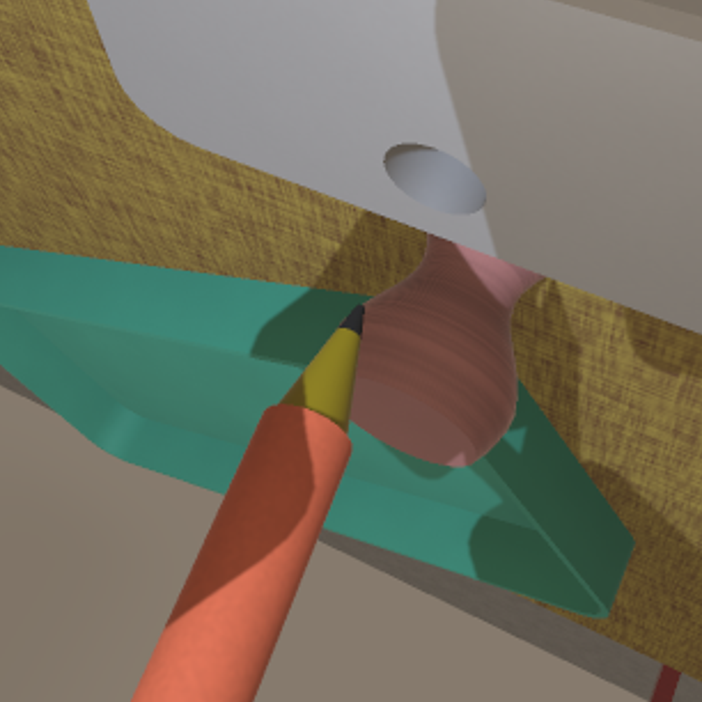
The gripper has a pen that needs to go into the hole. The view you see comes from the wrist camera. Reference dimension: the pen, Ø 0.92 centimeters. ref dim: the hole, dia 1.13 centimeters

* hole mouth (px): [434, 180]
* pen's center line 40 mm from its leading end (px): [200, 681]
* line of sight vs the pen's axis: 57°
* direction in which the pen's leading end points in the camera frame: [0.39, -0.72, 0.58]
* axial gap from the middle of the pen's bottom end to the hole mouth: 13.1 mm
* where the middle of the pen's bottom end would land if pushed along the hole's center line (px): [413, 208]

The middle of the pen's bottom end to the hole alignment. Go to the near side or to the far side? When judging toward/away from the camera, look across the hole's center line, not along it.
near side

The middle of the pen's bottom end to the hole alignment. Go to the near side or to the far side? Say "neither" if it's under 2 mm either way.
near side

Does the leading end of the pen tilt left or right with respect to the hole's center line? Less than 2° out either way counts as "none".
left

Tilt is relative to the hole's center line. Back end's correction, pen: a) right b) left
b

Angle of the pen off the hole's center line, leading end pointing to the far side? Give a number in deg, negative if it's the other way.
+10

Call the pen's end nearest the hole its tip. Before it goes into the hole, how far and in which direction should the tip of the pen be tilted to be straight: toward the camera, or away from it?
10° toward the camera

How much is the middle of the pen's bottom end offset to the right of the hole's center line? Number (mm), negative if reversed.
-0.5

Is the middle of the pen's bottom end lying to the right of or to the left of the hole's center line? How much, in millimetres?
left, 0.5 mm
